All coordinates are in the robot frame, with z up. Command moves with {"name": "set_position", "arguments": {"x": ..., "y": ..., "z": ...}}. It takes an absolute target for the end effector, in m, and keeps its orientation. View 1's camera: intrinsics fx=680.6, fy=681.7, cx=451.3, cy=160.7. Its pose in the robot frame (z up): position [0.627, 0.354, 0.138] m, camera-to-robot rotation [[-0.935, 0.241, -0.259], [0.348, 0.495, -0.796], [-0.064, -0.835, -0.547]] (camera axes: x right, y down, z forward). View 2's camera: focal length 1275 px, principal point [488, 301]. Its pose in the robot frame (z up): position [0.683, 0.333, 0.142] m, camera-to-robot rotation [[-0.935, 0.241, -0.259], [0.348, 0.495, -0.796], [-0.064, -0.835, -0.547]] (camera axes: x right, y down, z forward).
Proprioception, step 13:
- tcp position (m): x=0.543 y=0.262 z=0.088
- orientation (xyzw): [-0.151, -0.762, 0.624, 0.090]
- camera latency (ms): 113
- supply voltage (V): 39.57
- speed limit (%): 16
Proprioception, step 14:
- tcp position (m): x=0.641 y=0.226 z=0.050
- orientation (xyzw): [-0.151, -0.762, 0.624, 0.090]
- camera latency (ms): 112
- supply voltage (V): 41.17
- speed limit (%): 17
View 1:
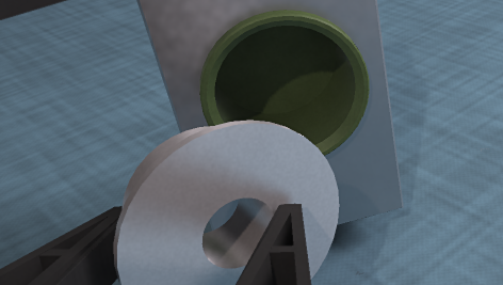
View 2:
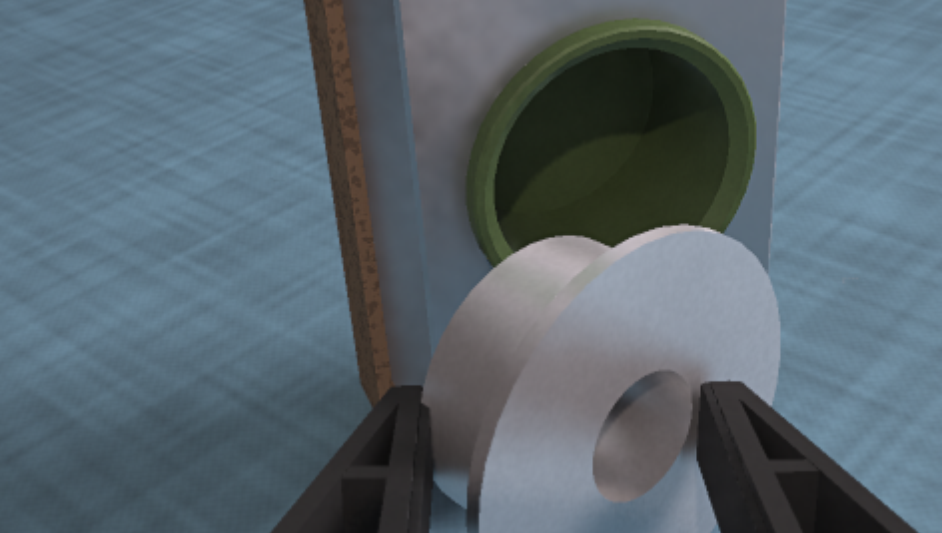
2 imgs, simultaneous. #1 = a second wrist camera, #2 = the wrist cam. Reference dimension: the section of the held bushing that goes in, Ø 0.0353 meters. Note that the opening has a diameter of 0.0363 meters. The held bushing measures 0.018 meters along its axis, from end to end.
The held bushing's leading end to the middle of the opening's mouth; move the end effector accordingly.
{"name": "set_position", "arguments": {"x": 0.616, "y": 0.198, "z": 0.057}}
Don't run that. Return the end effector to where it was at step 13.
{"name": "set_position", "arguments": {"x": 0.543, "y": 0.262, "z": 0.088}}
